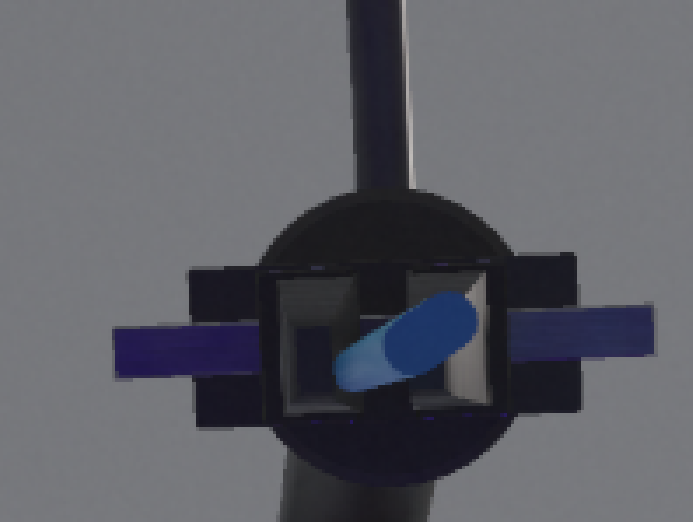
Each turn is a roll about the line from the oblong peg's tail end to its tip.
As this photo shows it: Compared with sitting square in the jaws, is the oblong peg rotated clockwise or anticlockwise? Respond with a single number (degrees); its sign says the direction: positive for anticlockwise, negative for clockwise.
31
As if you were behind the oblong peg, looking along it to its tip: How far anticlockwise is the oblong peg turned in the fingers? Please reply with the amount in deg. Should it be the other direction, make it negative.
-31
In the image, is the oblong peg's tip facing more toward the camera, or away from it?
toward
